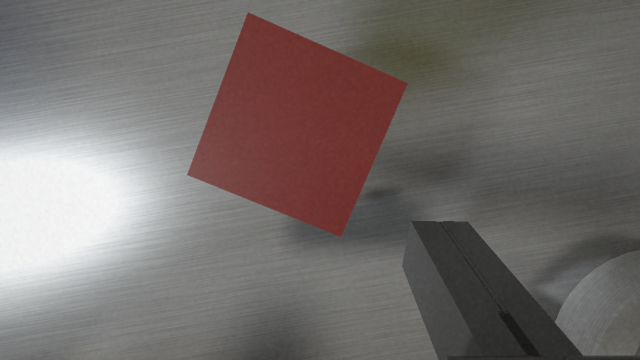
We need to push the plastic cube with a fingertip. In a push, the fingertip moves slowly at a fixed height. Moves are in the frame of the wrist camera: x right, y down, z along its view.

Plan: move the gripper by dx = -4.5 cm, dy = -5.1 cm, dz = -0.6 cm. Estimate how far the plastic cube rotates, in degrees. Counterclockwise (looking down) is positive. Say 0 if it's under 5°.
22

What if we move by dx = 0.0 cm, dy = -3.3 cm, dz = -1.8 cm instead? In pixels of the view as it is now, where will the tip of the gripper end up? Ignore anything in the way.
[454, 162]

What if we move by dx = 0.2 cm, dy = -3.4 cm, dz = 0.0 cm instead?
[436, 162]
